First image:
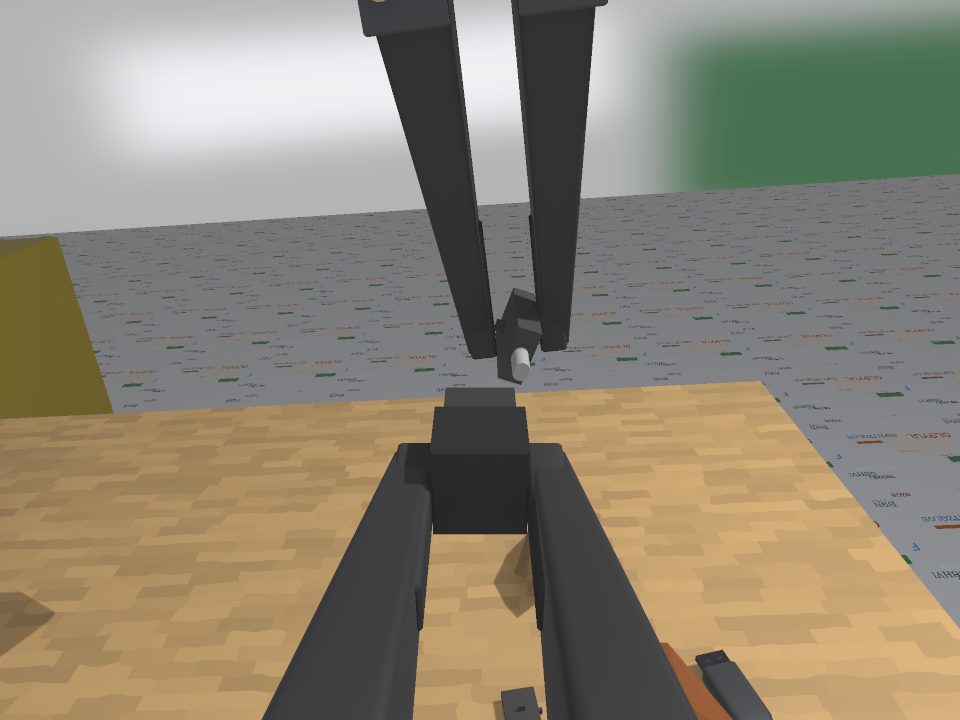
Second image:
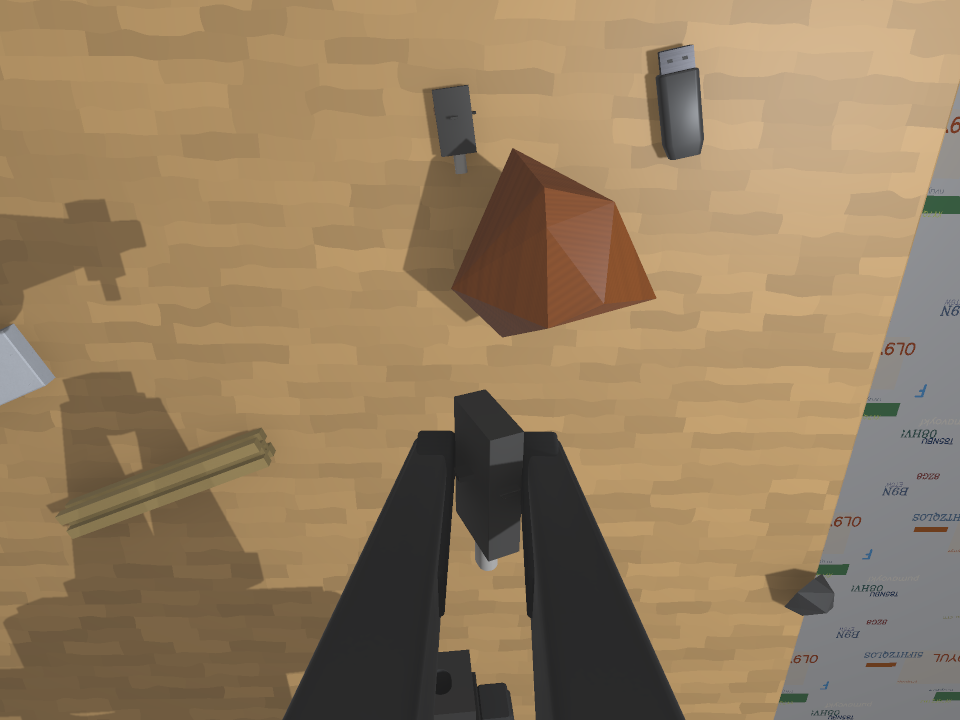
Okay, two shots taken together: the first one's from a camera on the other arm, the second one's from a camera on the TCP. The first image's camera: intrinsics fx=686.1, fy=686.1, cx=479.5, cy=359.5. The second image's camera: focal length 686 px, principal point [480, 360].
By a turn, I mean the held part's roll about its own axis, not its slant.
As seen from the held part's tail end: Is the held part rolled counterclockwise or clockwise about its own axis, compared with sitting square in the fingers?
Counterclockwise

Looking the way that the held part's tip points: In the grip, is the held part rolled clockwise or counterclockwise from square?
Counterclockwise
